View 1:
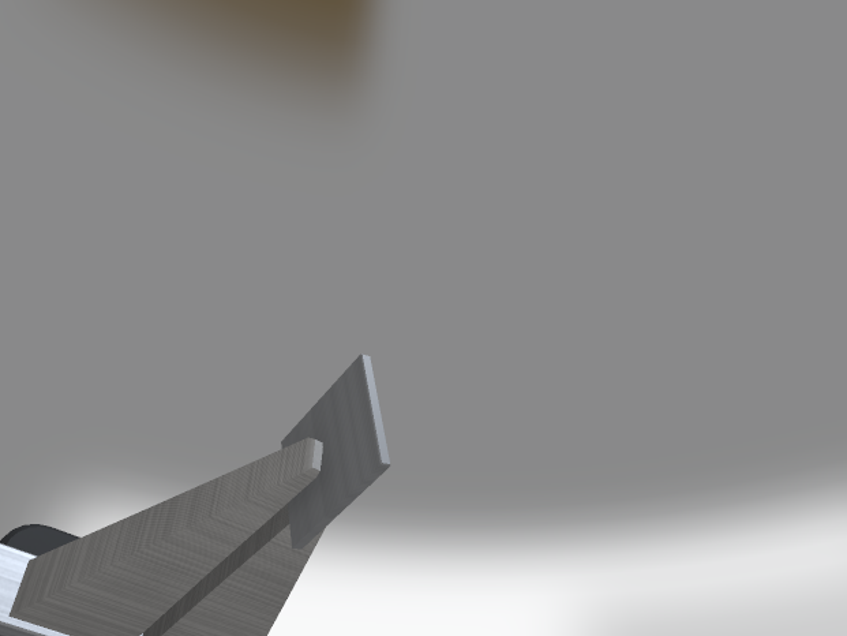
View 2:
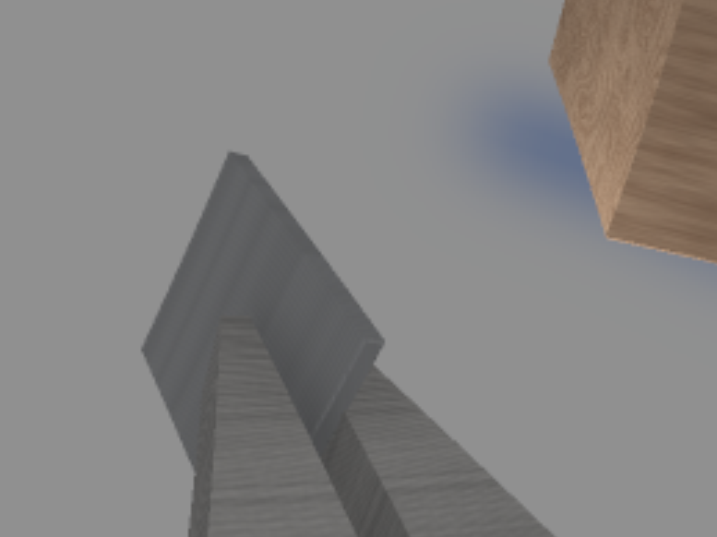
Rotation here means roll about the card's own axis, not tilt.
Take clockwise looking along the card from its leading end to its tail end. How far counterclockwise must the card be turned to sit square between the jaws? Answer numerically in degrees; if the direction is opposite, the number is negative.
-13
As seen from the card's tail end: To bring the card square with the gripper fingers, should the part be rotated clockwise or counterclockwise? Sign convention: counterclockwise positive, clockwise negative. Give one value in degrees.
13
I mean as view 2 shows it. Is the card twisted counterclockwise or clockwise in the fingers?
clockwise
